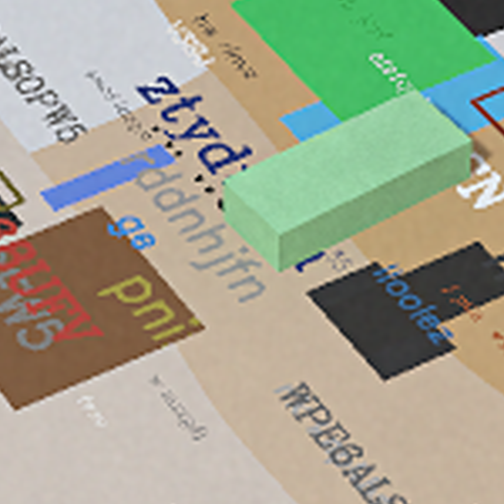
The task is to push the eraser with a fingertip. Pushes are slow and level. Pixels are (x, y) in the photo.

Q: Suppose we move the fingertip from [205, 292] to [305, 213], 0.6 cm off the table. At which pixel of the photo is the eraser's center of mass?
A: [347, 179]

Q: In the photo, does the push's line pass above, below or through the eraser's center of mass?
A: Through it

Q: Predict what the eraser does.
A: It slides along with almost no turn.
